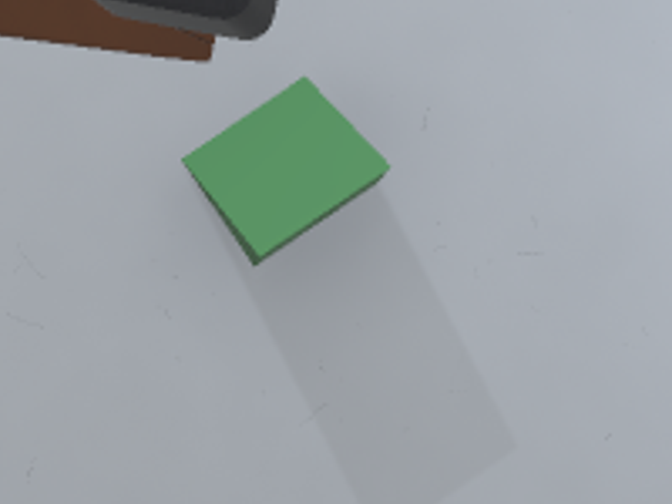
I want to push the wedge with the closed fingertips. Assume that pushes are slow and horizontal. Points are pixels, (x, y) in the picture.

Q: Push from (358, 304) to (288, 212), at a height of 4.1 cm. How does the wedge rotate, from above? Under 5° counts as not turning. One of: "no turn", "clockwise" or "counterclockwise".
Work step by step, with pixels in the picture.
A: In the picture, it goes mostly up.
The center of mass is at (292, 182). Projected to the push's height, it's at (296, 173).
The push's line passes left of the center of mass.
Pushing up, left of the center of mass, turns it clockwise.
Answer: clockwise
